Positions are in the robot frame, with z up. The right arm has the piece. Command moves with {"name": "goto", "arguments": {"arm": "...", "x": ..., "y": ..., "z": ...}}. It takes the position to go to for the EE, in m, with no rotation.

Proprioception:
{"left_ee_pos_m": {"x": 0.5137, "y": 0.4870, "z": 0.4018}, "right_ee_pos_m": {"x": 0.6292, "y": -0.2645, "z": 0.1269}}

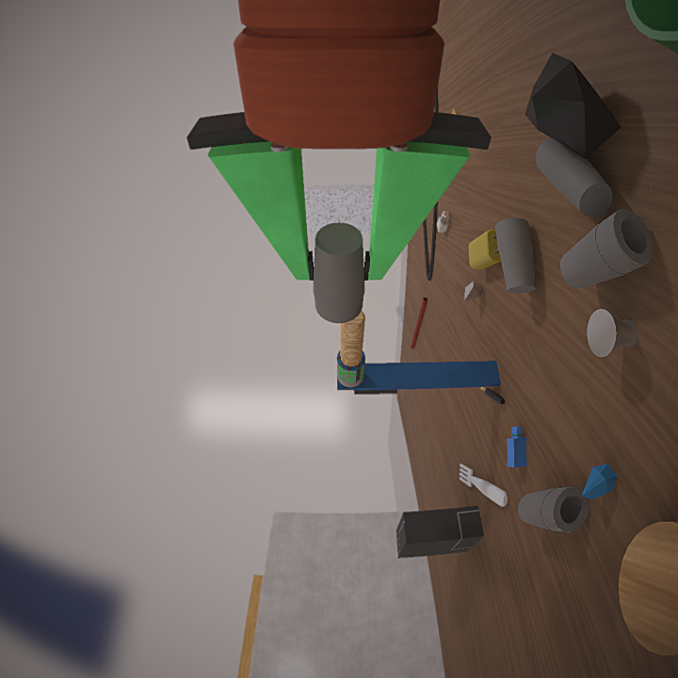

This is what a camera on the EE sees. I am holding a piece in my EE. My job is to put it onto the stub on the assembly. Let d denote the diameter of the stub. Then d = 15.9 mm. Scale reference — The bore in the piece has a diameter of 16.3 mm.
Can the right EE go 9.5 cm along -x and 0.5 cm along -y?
{"name": "goto", "arguments": {"arm": "right", "x": 0.5342, "y": -0.2695, "z": 0.1269}}
